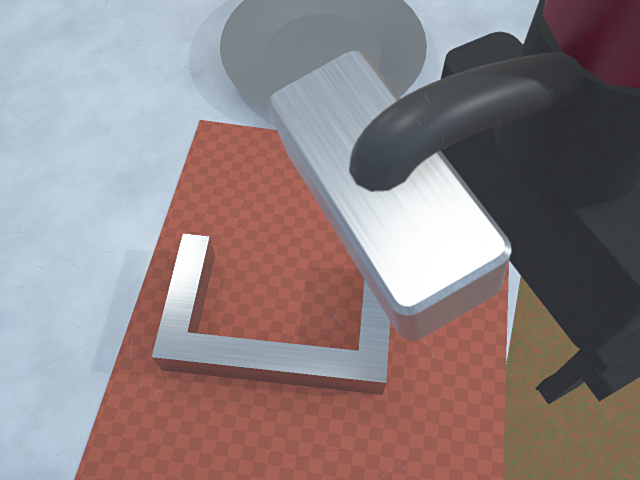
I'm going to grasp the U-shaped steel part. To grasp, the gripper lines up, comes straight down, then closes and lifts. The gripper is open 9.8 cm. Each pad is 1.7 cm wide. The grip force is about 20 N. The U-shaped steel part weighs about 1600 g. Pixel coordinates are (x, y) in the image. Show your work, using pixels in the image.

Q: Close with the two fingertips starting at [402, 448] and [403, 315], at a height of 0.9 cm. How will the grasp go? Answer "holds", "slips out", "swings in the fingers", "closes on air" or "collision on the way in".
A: Way in: clear.
Between the pads: nothing. They close 0.3 cm to the side of it.
Answer: closes on air
